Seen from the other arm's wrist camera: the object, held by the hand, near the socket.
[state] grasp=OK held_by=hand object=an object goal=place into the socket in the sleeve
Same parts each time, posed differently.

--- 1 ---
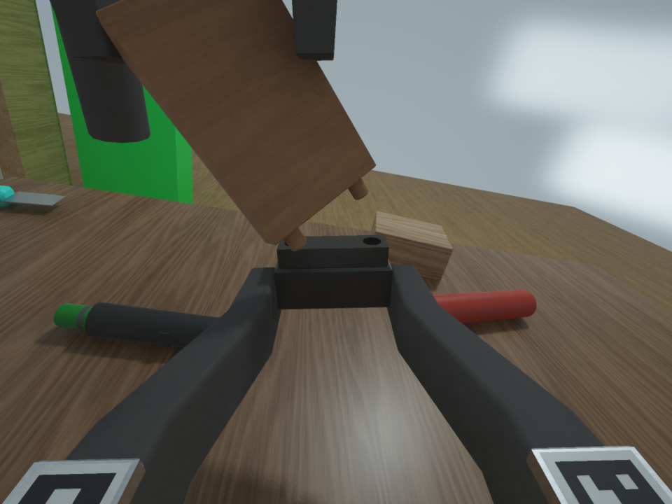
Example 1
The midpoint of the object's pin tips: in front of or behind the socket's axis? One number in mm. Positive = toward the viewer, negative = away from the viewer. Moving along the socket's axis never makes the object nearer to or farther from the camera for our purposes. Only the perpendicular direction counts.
4
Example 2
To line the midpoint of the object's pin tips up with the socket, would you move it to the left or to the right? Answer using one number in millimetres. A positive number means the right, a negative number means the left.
0
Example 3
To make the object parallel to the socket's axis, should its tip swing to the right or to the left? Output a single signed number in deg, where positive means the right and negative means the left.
-32
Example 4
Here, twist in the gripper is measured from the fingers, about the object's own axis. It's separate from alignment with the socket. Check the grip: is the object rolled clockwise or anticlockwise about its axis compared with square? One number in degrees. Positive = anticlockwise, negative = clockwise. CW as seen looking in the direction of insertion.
29
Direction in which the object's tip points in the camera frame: [0.54, 0.78, 0.33]

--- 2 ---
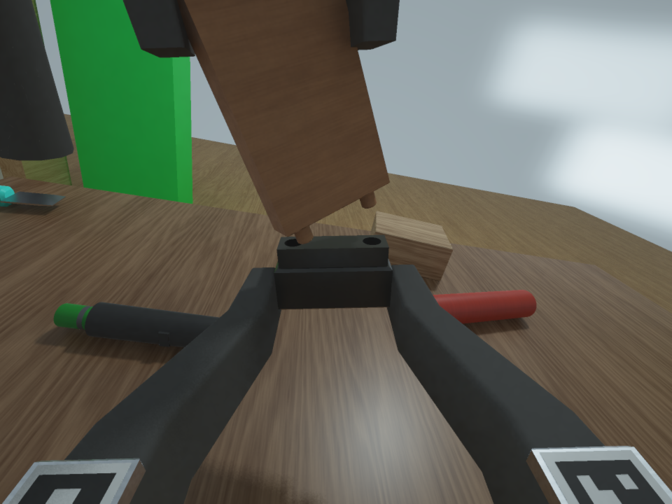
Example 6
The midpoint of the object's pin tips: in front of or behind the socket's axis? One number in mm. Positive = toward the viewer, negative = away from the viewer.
-3
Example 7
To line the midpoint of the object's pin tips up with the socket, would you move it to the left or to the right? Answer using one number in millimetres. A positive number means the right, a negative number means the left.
-2
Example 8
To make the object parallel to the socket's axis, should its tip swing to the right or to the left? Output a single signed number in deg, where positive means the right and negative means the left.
-17
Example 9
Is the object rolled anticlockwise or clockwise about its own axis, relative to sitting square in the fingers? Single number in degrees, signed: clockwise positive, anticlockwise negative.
-17
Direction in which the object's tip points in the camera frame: [0.31, 0.84, 0.44]

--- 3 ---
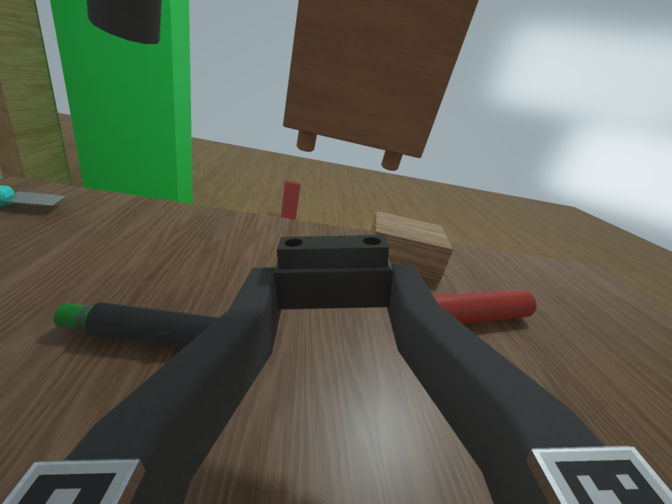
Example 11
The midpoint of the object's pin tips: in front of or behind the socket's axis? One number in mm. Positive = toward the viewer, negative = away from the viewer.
-3
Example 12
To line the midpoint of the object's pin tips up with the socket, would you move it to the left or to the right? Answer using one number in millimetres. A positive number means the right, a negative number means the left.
-5
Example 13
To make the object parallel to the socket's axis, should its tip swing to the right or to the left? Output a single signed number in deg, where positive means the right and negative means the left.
14
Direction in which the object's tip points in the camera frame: [-0.22, 0.83, 0.52]

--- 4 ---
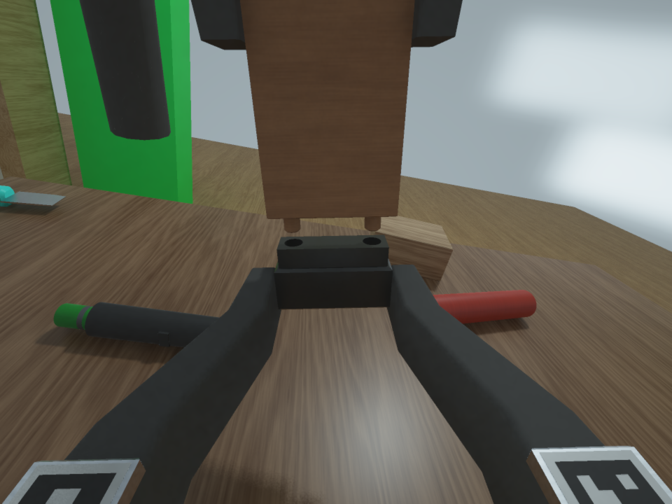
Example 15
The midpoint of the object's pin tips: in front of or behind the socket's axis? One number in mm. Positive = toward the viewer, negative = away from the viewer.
0
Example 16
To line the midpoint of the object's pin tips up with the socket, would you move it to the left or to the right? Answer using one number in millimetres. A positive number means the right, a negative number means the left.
0
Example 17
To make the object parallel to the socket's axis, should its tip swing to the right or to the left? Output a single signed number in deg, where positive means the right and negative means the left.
0
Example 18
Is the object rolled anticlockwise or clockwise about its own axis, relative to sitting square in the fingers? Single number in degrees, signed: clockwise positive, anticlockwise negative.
0
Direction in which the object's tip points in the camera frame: [0.01, 0.89, 0.45]
